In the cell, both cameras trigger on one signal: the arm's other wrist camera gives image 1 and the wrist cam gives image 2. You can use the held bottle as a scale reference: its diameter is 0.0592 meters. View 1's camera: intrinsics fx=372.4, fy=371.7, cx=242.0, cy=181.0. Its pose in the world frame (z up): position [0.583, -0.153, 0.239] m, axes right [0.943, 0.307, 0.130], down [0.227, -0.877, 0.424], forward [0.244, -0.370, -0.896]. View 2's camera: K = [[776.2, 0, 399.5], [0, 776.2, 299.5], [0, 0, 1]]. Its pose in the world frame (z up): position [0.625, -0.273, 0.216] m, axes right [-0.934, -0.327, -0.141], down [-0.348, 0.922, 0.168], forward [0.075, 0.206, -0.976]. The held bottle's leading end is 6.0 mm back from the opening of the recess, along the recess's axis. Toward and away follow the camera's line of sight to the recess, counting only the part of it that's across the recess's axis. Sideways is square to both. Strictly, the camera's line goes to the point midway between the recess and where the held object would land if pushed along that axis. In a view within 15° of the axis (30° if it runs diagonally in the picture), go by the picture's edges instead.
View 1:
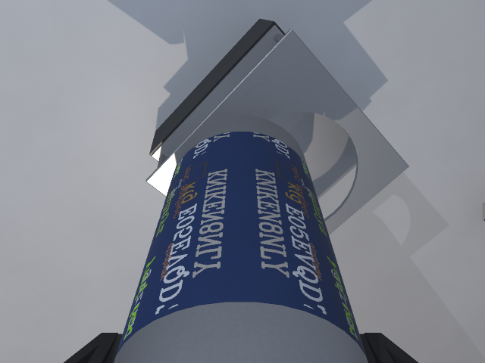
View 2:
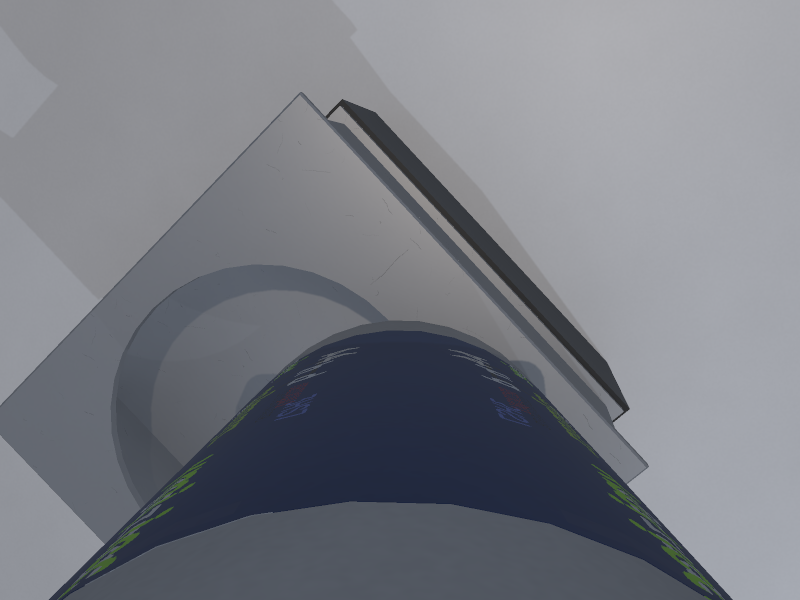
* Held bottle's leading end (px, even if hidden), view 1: (241, 174)
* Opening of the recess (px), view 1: (294, 176)
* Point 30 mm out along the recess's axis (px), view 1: (312, 206)
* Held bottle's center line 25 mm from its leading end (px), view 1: (241, 205)
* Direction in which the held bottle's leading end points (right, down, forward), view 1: [0.00, -0.52, 0.85]
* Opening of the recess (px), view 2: (269, 431)
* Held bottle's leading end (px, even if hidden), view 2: (401, 481)
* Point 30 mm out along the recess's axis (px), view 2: (209, 496)
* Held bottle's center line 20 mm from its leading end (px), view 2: (400, 520)
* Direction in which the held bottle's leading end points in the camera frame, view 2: [0.01, -0.07, 1.00]
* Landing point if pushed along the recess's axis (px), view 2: (405, 469)
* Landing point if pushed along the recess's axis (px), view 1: (240, 169)
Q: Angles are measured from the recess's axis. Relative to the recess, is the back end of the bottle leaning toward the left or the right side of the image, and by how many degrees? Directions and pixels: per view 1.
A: Toward the left side, 9 degrees
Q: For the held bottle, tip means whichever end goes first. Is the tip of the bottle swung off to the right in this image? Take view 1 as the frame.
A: Yes.
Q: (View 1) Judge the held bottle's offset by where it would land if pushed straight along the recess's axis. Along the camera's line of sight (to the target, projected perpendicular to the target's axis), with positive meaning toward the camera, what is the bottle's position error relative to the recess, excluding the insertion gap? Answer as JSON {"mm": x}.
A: {"mm": 16}
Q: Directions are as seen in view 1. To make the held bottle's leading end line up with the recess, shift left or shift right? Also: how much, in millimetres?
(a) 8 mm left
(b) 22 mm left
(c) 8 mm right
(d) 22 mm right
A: d
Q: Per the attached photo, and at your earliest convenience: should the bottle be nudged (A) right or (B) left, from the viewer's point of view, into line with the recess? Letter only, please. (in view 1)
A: A
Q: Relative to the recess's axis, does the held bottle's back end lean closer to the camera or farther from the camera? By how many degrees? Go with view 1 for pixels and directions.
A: 2 deg farther
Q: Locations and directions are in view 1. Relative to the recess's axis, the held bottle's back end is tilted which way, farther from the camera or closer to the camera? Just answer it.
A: Farther
